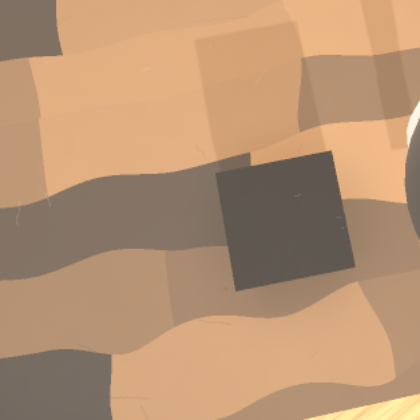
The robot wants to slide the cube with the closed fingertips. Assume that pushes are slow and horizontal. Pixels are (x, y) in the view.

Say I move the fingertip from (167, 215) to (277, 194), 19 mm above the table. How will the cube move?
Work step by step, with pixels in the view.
In the view, it goes mostly right.
The center of mass is at (288, 224).
The push's line passes above the center of mass.
Pushing right, above the center of mass, turns it clockwise.
Answer: It slides, and turns clockwise by about 25° (seen from above).
